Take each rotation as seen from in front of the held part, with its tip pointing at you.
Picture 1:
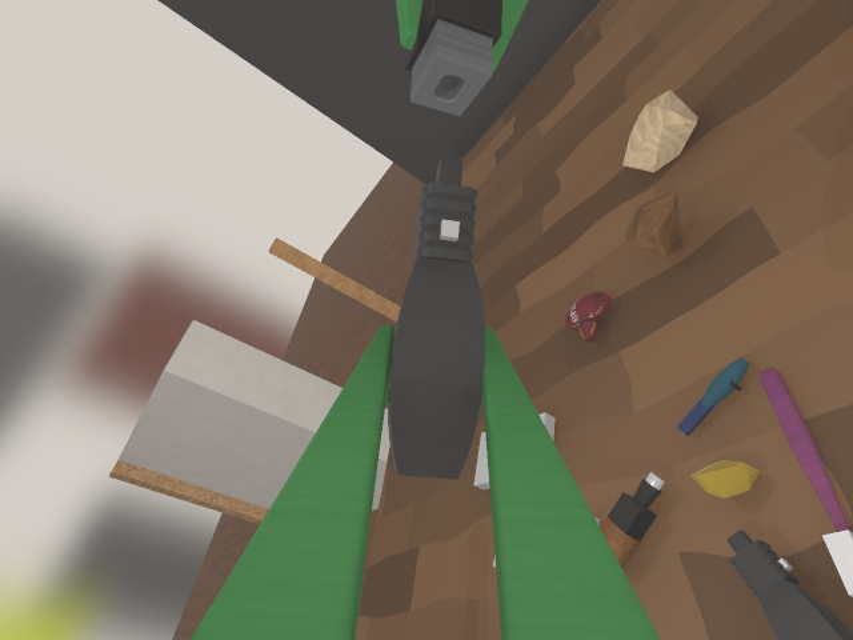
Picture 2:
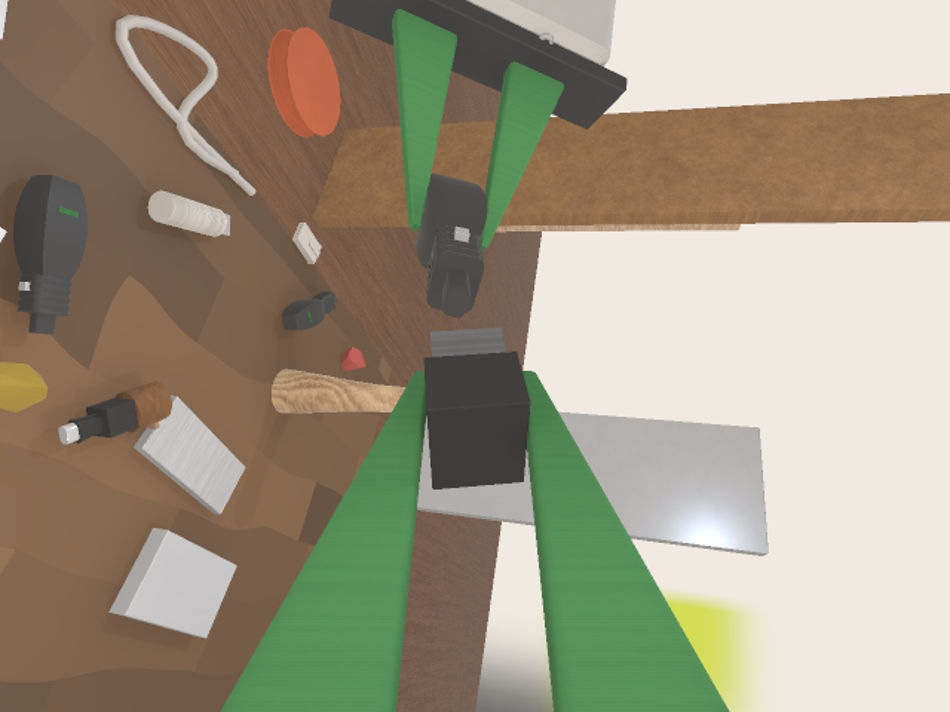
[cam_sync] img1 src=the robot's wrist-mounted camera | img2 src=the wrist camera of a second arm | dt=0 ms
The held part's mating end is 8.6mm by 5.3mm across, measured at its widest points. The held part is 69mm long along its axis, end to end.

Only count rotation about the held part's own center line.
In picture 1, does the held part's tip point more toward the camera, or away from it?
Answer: away
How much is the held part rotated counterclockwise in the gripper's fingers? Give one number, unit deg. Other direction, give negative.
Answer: 8
